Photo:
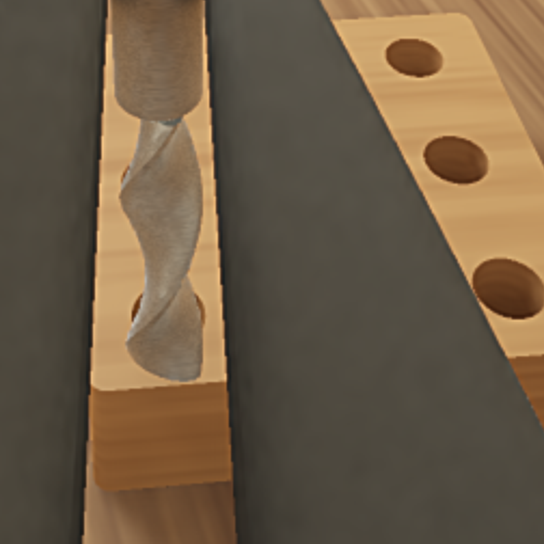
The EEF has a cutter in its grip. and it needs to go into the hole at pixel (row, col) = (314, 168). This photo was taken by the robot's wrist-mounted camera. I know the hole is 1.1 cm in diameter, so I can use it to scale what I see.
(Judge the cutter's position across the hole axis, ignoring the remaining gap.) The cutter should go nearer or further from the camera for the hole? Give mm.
Further, 11.1 mm.
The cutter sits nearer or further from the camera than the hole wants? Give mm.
Nearer, 11.1 mm.
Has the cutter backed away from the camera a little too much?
No
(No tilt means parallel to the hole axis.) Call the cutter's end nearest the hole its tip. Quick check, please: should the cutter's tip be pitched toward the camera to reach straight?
No
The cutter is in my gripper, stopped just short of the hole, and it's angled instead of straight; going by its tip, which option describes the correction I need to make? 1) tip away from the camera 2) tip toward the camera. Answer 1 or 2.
1
